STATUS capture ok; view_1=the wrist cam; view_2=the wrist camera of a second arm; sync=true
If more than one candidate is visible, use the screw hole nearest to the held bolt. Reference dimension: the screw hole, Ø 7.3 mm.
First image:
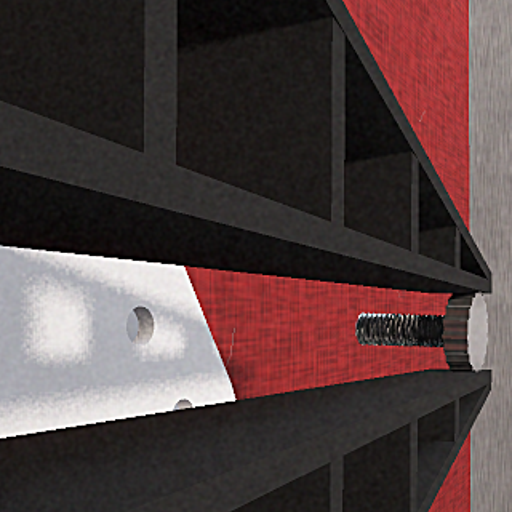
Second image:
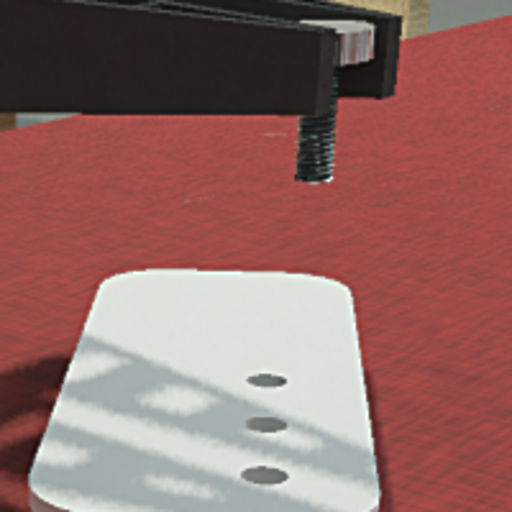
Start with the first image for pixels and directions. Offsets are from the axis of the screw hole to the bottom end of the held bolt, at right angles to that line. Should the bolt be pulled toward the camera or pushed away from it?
pulled

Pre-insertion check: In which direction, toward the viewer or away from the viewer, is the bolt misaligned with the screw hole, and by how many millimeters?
Away from the viewer, 5.3 mm
